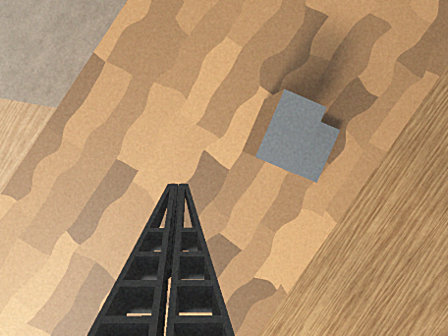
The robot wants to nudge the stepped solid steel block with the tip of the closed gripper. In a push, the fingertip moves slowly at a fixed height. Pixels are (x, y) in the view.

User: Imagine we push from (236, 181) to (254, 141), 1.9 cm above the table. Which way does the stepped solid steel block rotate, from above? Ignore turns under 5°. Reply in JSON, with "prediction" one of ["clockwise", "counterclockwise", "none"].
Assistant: {"prediction": "clockwise"}
